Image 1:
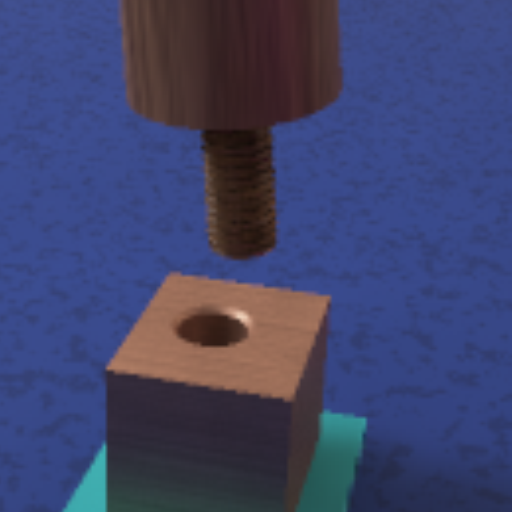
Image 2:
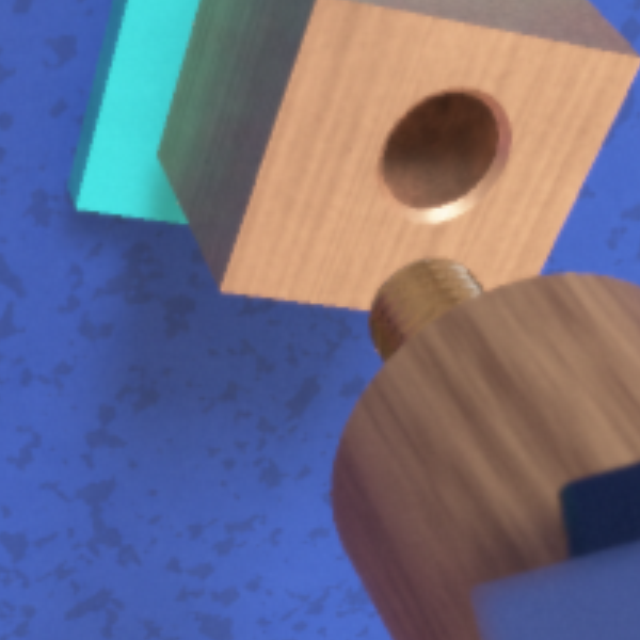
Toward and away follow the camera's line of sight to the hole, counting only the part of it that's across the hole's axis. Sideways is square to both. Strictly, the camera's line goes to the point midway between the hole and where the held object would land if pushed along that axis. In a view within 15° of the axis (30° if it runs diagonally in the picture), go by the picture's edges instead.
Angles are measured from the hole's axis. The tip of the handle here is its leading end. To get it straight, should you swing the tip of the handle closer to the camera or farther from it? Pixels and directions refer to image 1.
closer

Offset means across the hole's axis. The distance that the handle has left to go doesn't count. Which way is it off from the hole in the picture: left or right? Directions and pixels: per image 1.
Right

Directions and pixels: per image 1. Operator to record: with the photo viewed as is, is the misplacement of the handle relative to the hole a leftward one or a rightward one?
Rightward

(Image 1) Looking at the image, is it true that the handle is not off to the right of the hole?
No

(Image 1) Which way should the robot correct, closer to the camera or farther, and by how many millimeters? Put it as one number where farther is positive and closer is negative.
+7.4 mm

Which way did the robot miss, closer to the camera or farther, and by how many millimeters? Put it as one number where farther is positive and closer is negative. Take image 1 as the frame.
-7.4 mm

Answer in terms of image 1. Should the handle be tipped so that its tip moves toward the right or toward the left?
Its tip should move toward the left.

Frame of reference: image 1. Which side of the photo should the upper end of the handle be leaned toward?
The right.
